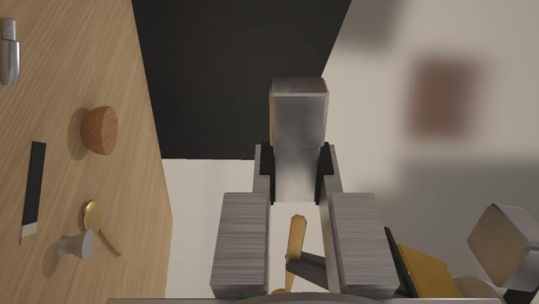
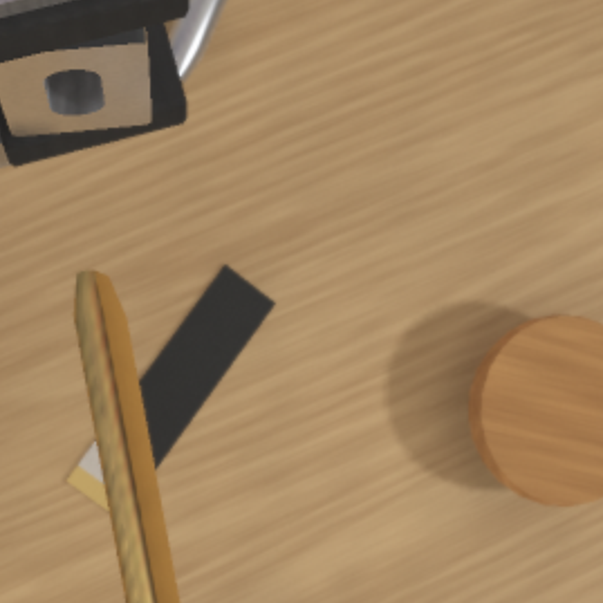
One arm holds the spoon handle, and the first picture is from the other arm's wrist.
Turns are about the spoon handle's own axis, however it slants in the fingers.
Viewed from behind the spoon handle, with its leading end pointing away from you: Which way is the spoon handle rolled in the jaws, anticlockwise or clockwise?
anticlockwise
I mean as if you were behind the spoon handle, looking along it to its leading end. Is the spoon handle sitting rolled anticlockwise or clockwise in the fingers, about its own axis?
anticlockwise
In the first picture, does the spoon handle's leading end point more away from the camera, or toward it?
toward
